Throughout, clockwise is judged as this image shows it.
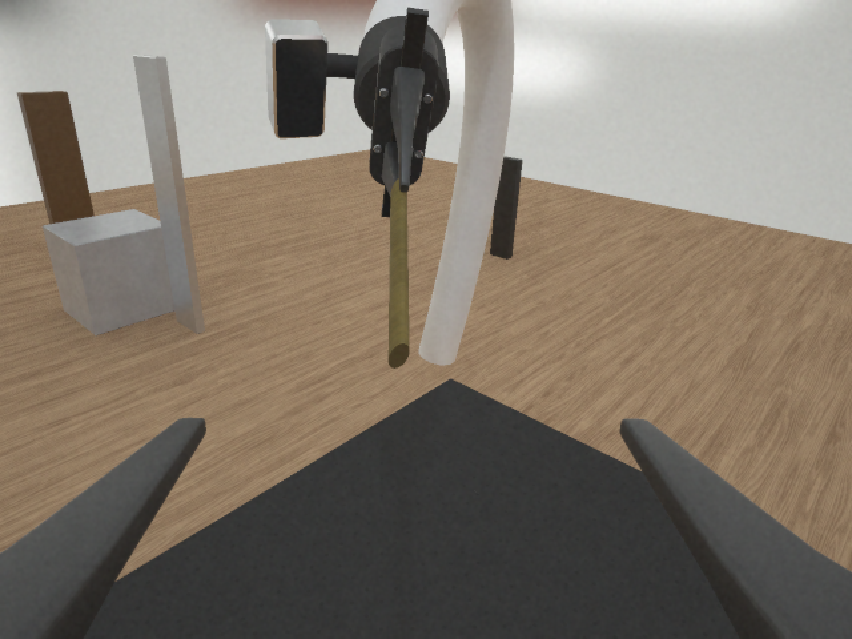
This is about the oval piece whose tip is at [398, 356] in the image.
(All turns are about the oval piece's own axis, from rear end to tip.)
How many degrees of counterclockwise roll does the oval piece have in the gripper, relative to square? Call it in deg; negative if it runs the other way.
-7
